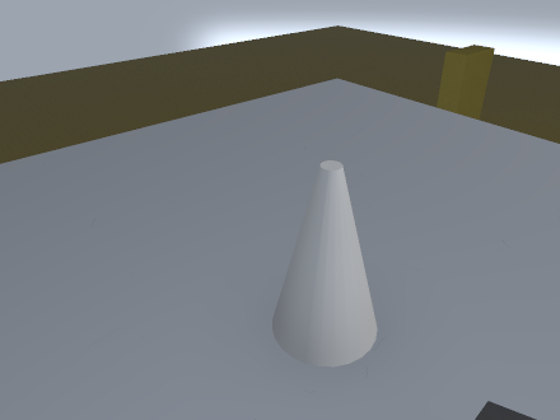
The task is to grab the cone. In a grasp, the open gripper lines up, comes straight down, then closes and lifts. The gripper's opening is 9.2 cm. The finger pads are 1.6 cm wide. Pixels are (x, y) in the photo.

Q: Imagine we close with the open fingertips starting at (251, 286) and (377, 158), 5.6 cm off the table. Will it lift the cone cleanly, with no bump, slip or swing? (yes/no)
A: yes
